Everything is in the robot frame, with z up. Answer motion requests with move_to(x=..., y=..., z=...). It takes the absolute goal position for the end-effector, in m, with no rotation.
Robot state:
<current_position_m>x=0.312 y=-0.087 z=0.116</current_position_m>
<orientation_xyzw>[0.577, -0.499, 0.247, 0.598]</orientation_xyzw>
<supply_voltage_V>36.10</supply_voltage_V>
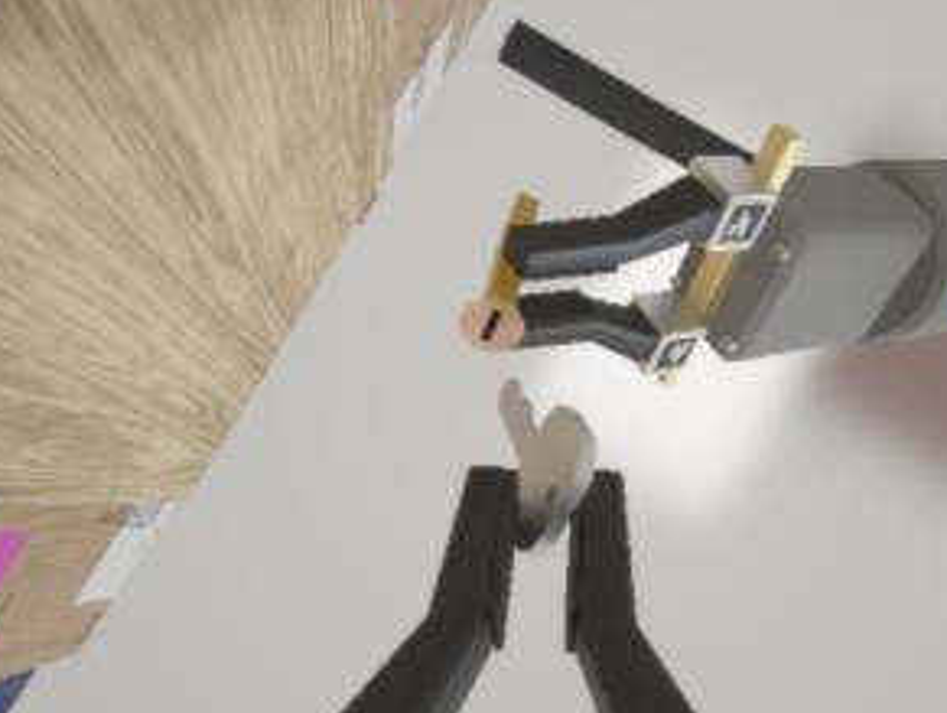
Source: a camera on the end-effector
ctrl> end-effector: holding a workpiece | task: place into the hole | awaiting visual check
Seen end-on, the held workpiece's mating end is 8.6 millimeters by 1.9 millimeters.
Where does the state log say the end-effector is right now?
x=0.312 y=-0.087 z=0.116

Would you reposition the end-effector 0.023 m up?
move_to(x=0.312, y=-0.087, z=0.139)
